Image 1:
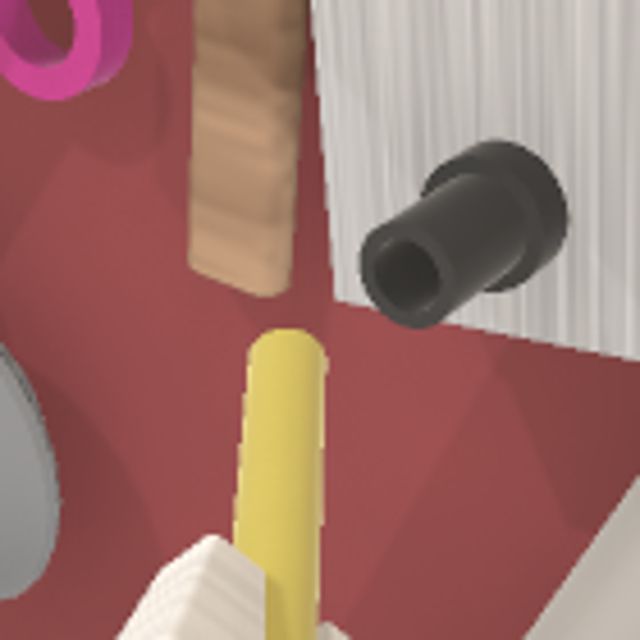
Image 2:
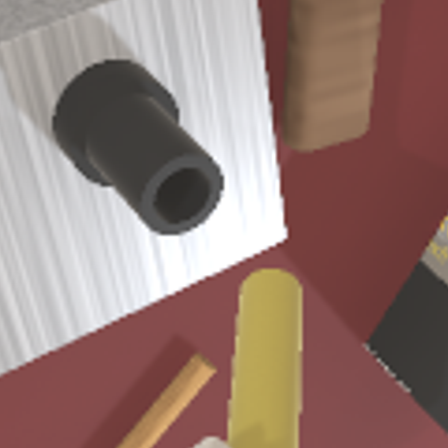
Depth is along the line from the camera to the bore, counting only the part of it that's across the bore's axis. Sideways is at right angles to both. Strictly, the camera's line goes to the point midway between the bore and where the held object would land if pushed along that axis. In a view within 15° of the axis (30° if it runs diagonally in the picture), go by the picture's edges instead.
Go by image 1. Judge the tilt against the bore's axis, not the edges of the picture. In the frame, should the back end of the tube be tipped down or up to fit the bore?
up
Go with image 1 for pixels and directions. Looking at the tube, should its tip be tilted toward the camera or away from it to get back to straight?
toward
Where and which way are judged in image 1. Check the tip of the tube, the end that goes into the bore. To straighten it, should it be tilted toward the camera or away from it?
Toward the camera
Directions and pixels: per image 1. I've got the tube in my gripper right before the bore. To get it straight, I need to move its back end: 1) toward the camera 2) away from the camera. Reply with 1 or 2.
2
